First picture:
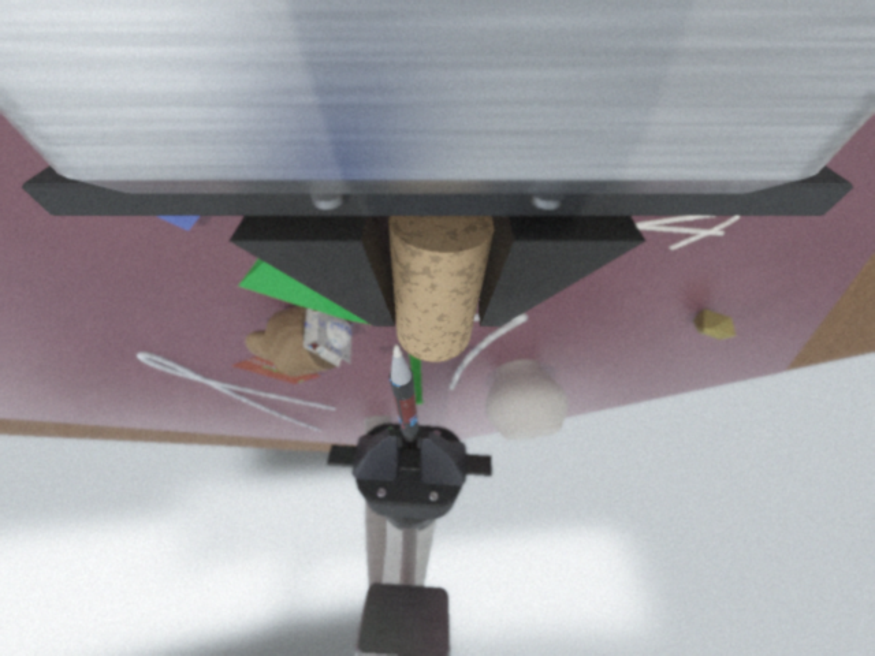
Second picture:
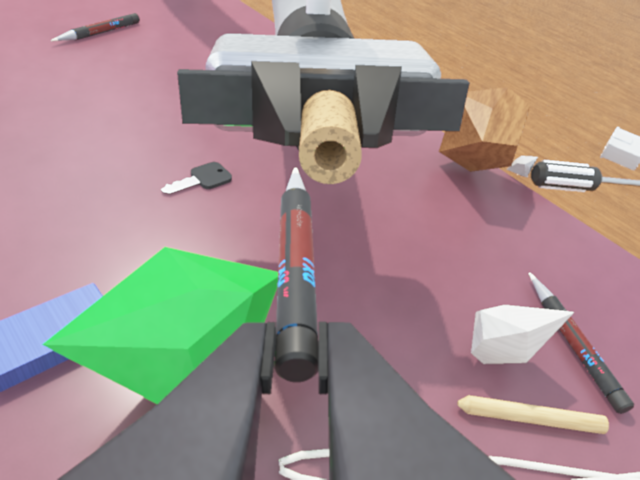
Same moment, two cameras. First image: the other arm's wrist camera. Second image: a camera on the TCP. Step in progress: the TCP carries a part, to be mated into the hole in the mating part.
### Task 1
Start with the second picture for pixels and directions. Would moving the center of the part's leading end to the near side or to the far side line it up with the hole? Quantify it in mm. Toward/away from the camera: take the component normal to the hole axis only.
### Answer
0.4 mm to the near side
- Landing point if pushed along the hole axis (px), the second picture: (296, 156)
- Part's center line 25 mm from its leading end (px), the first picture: (401, 378)
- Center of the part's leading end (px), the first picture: (396, 345)
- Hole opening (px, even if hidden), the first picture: (434, 329)
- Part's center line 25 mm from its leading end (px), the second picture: (295, 204)
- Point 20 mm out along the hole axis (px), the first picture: (431, 362)
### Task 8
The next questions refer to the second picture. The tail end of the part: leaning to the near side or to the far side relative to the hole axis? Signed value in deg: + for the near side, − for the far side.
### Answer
-1
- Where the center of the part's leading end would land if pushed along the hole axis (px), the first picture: (394, 326)
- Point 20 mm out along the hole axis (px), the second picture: (331, 179)
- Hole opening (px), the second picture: (330, 156)
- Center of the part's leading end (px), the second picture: (295, 169)
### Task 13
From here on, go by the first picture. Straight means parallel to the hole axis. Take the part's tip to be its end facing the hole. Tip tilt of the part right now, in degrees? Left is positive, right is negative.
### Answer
+2°
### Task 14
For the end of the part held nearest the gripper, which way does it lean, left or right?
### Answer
right
